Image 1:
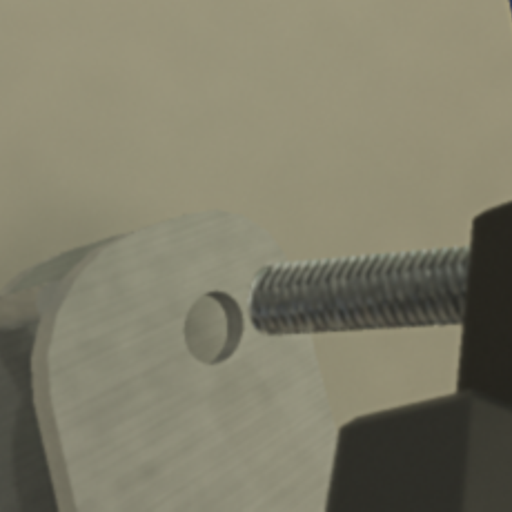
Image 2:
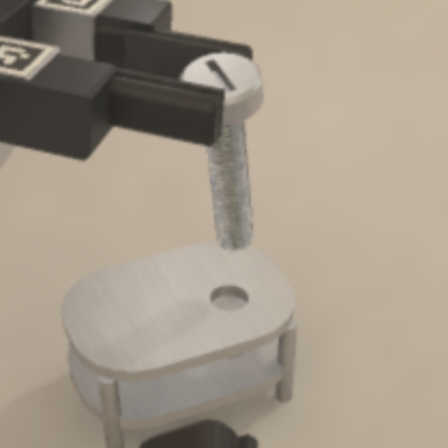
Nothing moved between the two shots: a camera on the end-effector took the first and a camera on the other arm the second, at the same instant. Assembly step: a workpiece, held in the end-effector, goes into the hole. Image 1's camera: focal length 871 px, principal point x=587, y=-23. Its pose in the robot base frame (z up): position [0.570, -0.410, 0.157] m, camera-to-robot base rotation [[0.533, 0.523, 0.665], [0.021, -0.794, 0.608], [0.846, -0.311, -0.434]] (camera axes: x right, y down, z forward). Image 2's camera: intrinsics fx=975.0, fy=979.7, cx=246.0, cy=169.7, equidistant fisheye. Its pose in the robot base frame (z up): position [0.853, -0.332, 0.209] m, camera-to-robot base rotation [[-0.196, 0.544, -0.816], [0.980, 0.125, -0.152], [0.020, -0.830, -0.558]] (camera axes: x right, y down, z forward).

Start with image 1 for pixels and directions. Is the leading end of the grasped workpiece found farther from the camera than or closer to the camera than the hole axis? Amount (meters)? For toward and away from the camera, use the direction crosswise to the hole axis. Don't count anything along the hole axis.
closer, 0.0038 m
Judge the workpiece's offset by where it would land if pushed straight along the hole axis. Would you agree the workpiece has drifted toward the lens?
Yes
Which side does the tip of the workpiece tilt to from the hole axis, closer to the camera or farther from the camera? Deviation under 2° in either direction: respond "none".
closer
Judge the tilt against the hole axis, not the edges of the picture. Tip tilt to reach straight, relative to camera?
8° away from the camera.
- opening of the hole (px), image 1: x=214, y=327
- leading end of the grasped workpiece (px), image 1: x=269, y=298
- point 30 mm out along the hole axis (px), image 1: x=356, y=297
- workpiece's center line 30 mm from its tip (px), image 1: x=452, y=285
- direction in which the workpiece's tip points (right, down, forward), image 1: [-0.92, 0.18, 0.34]
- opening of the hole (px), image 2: x=229, y=297
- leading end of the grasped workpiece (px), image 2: x=235, y=238
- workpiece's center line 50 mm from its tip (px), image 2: x=221, y=88
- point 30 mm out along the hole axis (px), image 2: x=230, y=208
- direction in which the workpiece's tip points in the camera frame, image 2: [0.05, 0.73, 0.68]
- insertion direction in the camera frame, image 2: [-0.02, 0.83, 0.56]
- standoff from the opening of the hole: 0.0172 m
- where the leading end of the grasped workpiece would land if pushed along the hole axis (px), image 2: x=234, y=287
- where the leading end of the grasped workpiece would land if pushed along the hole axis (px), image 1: x=191, y=316
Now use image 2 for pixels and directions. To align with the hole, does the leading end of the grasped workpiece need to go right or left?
left
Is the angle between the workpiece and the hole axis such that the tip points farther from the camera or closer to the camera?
farther
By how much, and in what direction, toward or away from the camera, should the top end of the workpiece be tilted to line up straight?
9° away from the camera
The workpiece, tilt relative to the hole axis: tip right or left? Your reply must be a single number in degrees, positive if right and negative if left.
4
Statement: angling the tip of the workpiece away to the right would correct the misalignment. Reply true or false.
false
